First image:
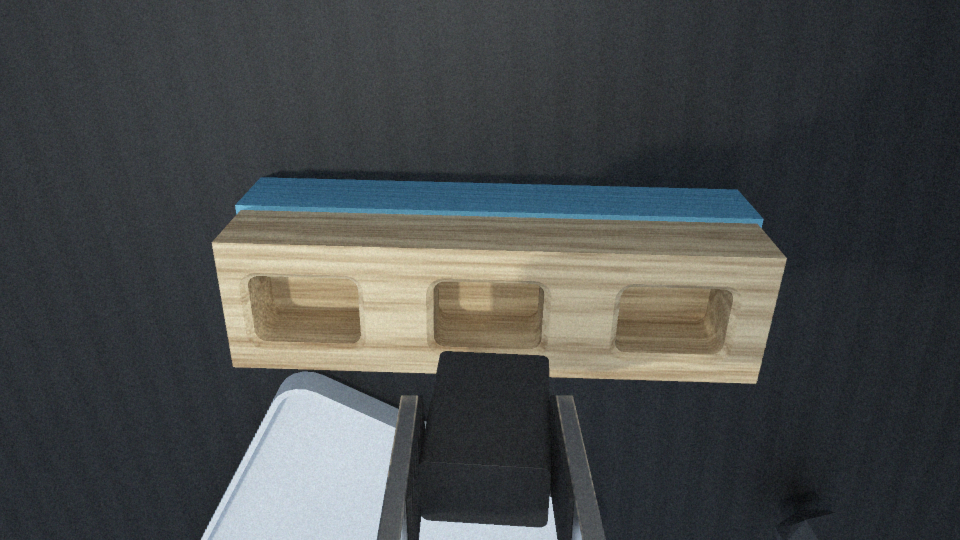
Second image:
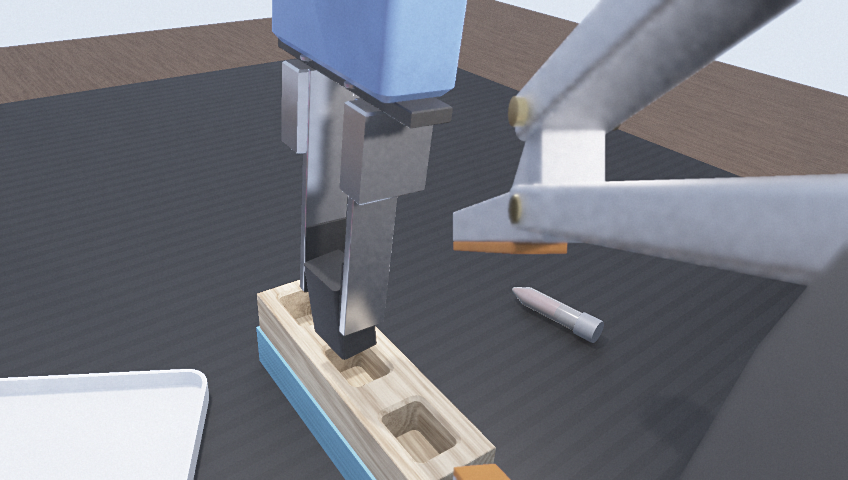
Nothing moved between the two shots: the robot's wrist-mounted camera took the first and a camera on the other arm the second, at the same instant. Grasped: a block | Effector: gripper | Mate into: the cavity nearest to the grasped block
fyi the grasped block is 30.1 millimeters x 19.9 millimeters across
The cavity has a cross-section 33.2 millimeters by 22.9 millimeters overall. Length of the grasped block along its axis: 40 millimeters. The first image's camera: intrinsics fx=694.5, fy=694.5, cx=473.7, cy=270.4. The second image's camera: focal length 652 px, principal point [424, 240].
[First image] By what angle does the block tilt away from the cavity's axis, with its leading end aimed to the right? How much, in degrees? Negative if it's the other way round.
3

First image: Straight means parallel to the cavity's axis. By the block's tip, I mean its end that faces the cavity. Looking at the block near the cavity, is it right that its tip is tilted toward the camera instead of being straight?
Yes

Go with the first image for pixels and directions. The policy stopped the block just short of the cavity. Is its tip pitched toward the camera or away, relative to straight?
Its tip is pitched toward the camera.

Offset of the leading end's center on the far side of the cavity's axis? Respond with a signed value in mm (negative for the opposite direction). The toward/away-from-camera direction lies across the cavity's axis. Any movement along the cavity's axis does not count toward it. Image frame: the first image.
8.1

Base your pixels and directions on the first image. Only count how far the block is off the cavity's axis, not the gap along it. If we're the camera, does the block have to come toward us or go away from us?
toward us

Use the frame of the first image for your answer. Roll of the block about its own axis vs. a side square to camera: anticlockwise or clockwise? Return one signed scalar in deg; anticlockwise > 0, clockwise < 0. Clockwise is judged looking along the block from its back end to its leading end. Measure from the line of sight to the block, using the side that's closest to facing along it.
3
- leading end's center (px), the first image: [493, 381]
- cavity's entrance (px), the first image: [487, 319]
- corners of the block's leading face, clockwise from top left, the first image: [439, 350], [549, 355], [545, 410], [441, 405]
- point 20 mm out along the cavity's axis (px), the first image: [486, 356]
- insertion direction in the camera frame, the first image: [0.03, -0.45, 0.89]
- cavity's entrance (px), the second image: [356, 358]
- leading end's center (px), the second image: [345, 336]
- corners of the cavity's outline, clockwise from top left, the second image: [322, 348], [359, 334], [392, 369], [354, 386]
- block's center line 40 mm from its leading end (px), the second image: [336, 270]
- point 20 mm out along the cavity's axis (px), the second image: [357, 328]
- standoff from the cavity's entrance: 20.1 mm
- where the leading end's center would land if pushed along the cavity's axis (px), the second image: [345, 366]
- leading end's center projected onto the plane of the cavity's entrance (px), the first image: [494, 342]
